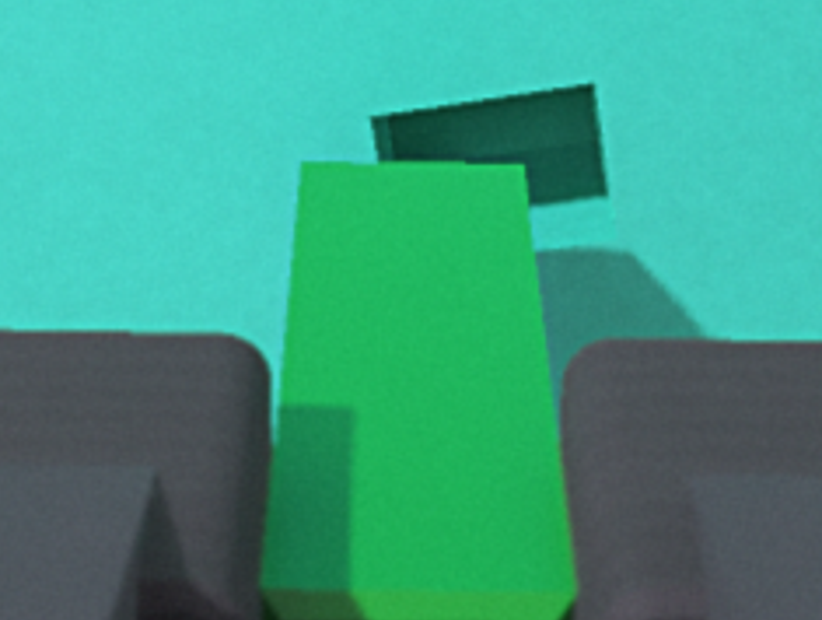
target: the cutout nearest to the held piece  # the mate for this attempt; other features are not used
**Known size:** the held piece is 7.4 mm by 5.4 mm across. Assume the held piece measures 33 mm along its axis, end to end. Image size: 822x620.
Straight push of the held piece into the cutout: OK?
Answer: No. Twist the held piece 10° counterclockwise, as seen from its tail end. Move the held piece 3.0 mm right and 0.7 mm toward the camera. Then slide it straight in.
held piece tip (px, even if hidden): (410, 233)
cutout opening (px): (494, 178)
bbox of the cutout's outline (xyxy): [369, 81, 617, 272]
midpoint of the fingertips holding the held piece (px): (414, 521)
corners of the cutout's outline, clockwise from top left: (369, 116), (595, 81), (617, 239), (395, 272)
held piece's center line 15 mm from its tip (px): (412, 406)
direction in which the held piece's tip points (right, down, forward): [-0.01, -0.35, 0.94]
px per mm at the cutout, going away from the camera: 27.3
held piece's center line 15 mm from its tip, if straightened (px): (412, 406)
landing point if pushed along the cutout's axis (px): (410, 201)
